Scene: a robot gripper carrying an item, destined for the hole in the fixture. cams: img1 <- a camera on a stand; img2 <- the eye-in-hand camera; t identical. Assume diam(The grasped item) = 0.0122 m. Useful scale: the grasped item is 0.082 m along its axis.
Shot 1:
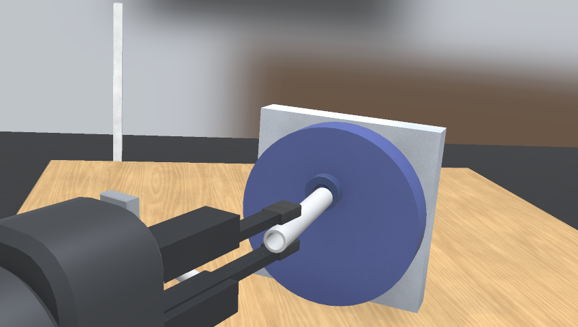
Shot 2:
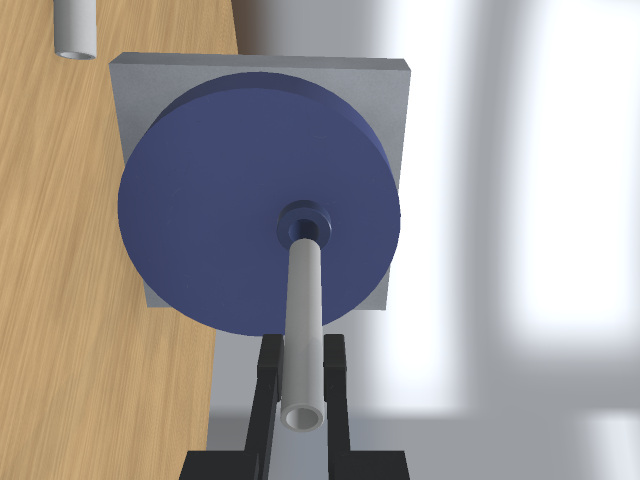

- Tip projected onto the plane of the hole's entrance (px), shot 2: [305, 240]
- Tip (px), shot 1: [322, 197]
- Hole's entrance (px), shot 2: [304, 232]
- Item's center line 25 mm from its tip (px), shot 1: [310, 208]
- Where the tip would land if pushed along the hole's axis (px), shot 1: [327, 194]
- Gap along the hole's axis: 8.5 mm
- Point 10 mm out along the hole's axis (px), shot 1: [316, 197]
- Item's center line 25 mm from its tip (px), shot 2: [304, 290]
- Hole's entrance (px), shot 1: [321, 193]

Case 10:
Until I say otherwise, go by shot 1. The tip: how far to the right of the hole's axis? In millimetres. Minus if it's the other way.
+3.8

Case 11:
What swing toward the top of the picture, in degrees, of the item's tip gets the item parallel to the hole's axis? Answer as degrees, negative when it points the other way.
0

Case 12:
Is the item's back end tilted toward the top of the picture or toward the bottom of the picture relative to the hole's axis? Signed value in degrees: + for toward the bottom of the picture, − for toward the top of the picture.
0
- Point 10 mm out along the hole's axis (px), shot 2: [303, 245]
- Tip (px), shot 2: [304, 251]
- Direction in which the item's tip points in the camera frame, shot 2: [-0.01, -0.55, 0.84]
